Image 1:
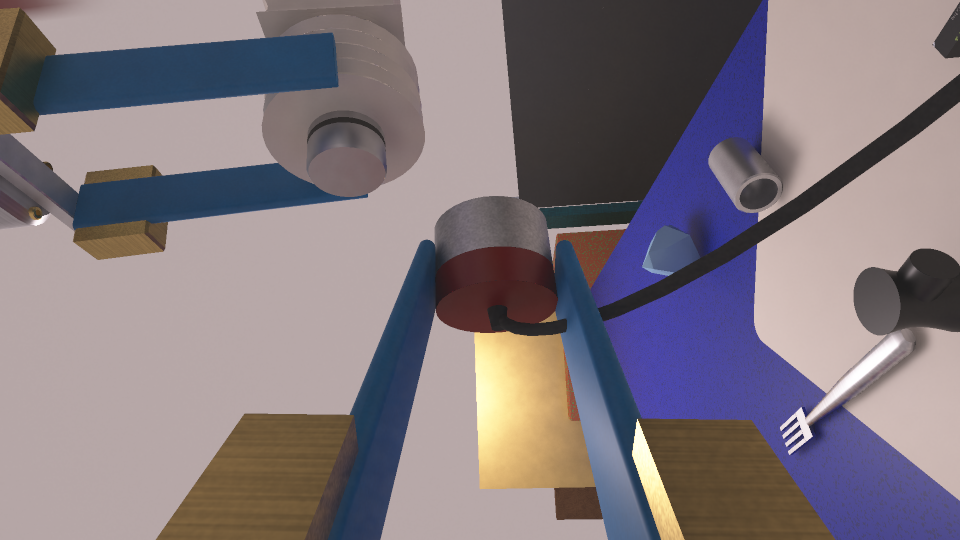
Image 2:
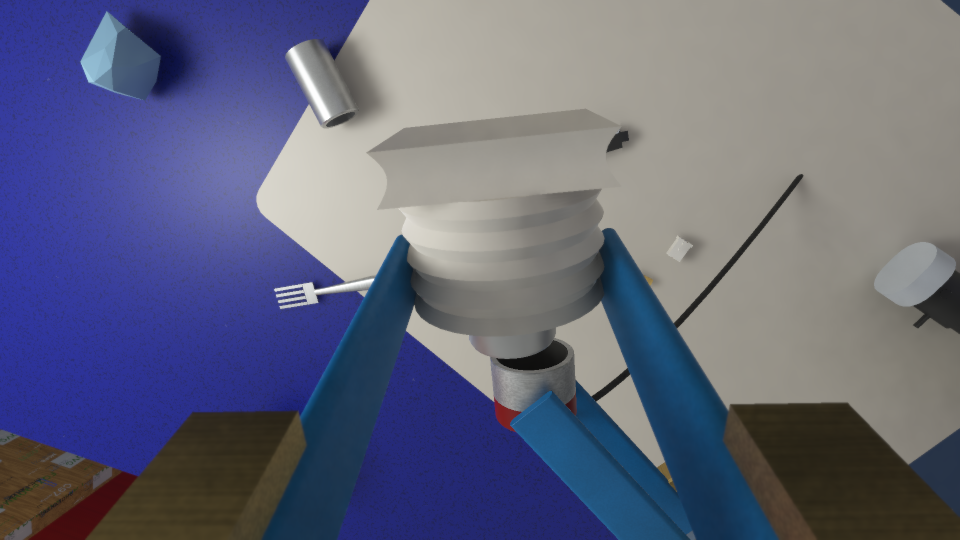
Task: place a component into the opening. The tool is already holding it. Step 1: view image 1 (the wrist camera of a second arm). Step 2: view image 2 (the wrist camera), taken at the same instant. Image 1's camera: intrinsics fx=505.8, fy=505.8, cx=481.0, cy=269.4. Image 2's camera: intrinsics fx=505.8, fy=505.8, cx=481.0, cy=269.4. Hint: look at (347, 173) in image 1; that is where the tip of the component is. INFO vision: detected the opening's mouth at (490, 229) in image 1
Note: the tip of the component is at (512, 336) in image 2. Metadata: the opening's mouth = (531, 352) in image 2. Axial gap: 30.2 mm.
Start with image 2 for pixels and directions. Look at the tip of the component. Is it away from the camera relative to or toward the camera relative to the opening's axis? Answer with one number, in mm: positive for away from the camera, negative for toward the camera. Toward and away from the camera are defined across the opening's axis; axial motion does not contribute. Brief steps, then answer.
Image 2: tip at (512, 336), opening at (531, 352)
Image 1: tip at (347, 173), opening at (490, 229)
Let g be the gap along the axis, d the offset away from image 2's camera, and s the offset to the right in image 2
s ≈ -6.4 mm
In image 2 it looks 5.5 mm out along the axis: 0.9 g + 0.45 d + 0.01 s = 5.5
In image 1 it looks -48.7 mm across the axis (right is positive): 1.0 d + 0.1 s = -48.7
Solving: g = 30.2 mm, d = -48.1 mm
=> -48.1

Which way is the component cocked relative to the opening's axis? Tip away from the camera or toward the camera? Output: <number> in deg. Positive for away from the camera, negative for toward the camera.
5

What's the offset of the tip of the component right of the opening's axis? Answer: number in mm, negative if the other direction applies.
-6.4
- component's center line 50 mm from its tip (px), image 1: (345, 78)
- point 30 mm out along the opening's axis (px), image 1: (484, 158)
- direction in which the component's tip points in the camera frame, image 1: [0.15, 0.86, -0.49]
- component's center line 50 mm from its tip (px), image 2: (498, 181)
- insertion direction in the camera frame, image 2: [0.09, 0.95, 0.29]
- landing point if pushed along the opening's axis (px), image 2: (519, 418)
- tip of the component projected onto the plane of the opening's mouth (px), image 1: (341, 245)

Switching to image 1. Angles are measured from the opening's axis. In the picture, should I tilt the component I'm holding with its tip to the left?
Yes

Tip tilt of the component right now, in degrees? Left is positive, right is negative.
-5°
